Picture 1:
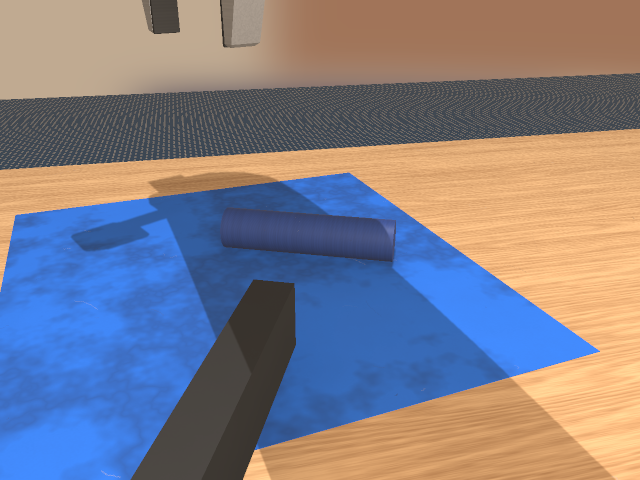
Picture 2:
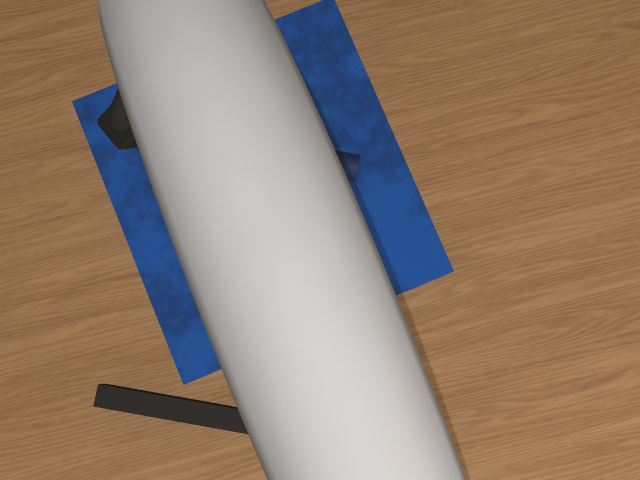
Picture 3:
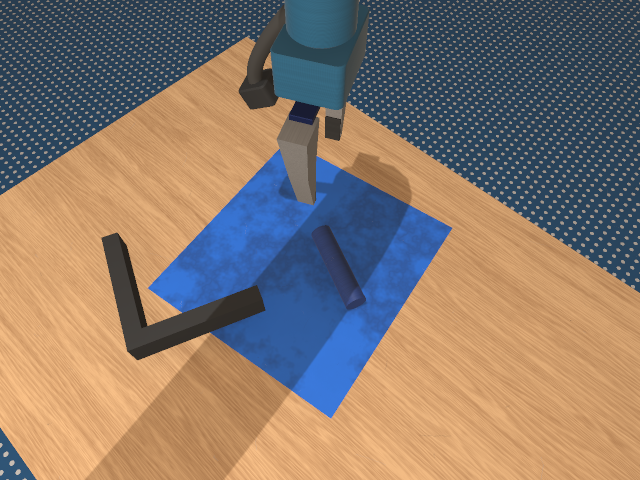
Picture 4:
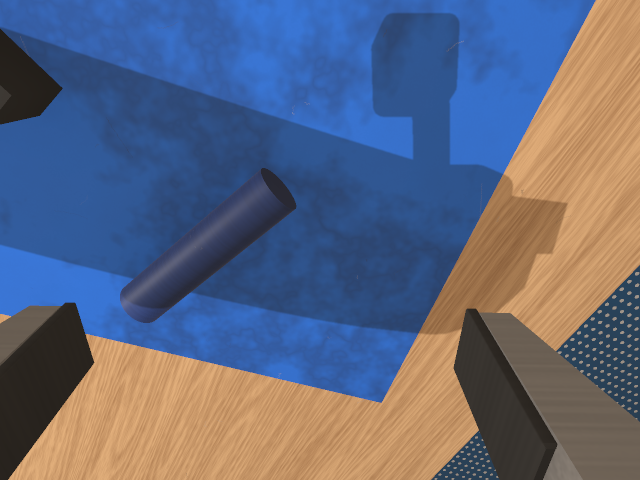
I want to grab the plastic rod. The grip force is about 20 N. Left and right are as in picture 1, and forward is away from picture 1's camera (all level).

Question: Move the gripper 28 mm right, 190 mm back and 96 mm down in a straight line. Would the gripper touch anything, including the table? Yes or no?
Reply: No
